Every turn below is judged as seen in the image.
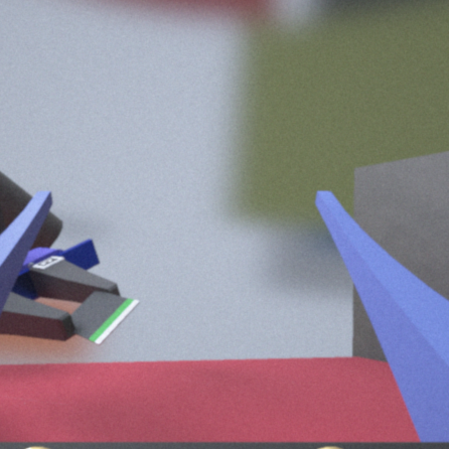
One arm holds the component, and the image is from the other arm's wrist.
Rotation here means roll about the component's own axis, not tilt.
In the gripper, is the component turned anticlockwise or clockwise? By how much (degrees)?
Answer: 16° anticlockwise
